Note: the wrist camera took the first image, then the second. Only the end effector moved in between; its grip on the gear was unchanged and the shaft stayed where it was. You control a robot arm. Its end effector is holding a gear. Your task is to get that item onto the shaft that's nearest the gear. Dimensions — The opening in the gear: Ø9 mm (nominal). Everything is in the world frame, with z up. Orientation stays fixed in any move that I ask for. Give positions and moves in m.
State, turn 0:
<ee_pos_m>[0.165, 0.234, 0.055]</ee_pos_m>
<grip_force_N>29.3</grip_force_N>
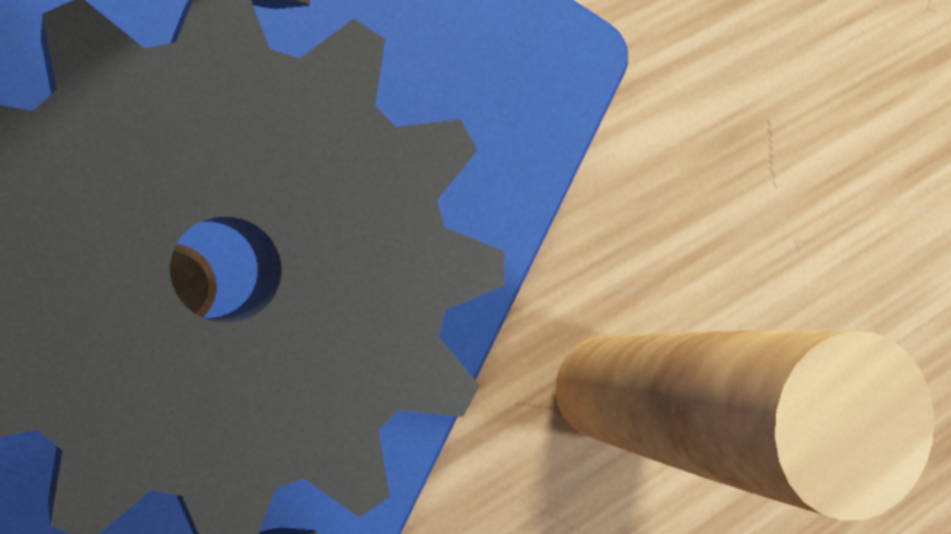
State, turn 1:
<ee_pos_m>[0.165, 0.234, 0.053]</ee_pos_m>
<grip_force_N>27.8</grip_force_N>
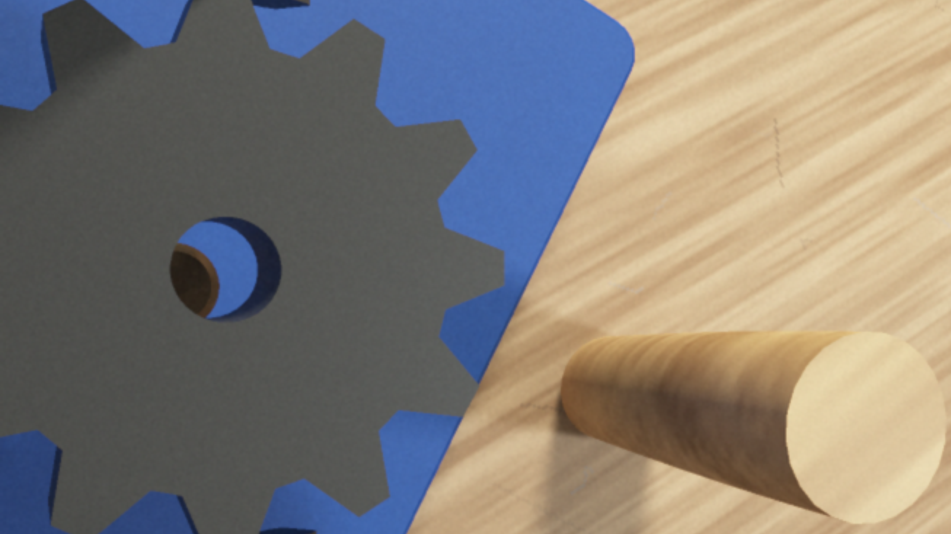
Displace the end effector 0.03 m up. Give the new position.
[0.165, 0.234, 0.083]

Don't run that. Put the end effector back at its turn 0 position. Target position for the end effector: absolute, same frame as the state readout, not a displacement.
[0.165, 0.234, 0.055]
